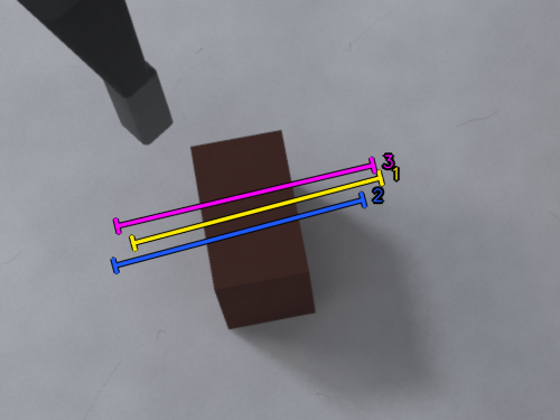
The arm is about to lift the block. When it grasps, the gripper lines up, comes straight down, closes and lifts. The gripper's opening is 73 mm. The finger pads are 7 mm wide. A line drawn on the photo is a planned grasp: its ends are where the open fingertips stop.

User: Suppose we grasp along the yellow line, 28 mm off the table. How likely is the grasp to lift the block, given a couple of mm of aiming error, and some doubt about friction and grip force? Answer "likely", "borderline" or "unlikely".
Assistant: likely
